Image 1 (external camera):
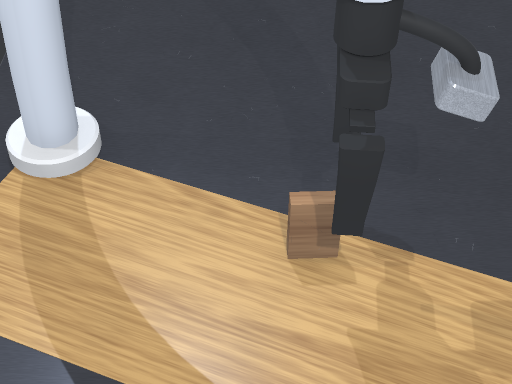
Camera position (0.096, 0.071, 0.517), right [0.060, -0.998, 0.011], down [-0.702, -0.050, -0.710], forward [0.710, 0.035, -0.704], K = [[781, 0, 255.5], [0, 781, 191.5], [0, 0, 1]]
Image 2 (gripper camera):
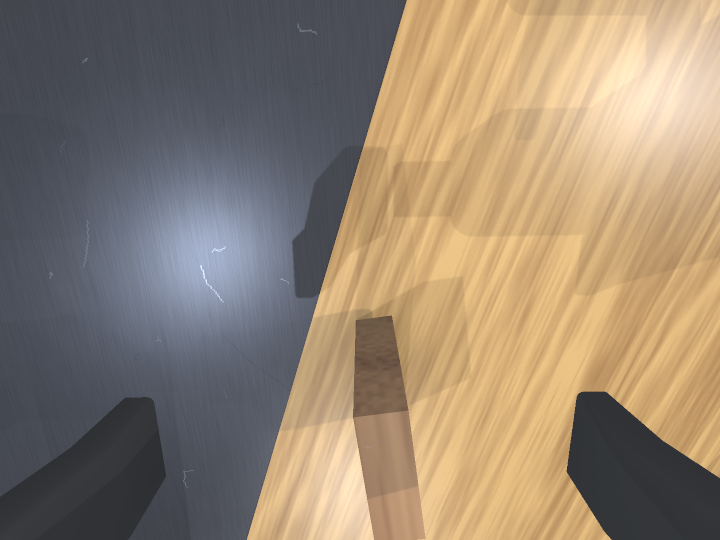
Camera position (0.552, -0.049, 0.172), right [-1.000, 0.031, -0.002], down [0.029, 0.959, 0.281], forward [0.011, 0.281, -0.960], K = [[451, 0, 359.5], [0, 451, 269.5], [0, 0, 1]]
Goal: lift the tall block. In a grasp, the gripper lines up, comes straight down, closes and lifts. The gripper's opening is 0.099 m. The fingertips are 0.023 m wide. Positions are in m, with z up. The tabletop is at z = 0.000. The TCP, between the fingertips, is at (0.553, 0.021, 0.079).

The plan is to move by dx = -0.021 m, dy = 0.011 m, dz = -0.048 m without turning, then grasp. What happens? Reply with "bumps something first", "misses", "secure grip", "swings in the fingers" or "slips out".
secure grip
